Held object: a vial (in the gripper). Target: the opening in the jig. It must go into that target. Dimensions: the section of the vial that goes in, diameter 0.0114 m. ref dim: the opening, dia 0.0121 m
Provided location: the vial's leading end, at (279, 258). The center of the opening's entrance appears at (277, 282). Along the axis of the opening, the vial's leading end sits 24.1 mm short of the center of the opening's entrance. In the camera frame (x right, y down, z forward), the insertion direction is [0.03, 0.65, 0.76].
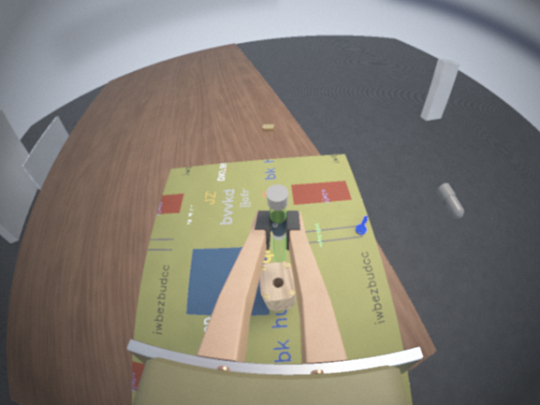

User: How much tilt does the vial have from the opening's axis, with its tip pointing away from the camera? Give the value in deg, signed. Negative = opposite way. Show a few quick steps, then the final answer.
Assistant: Tip at (279, 258)
50 mm back along its center line: (278, 235)
If it were straight, that would be at (277, 234)
The difference has a component of 1.1 px closer to the camera
At about 1.05 px/mm, that's 1.1 / 1.05 = 1.0 mm
Its upper end leans asin(1.0 / 50) = 1° that way, so its tip points farther from the camera
Answer: 1

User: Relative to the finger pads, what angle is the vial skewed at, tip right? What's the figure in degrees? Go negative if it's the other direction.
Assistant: 0

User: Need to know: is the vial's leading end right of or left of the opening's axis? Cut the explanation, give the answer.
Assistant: right

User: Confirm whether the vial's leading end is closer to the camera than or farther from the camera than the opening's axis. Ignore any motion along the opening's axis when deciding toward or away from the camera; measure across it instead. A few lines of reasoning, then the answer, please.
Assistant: Tip at (279, 258), opening at (277, 282)
Gap along the axis ≈ 24.1 mm
Pushed straight in, it lands at (280, 266)
Its miss has a component of 15.2 px farther from the camera
Scale that way ≈ 0.85 px/mm
Offset = 15.2 / 0.85 = 17.9 mm
Answer: farther
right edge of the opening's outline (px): (283, 281)
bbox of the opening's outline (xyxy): [272, 277, 283, 287]
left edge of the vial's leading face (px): (274, 258)
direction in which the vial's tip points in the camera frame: [0.00, 0.64, 0.77]
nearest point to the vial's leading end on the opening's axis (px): (276, 275)
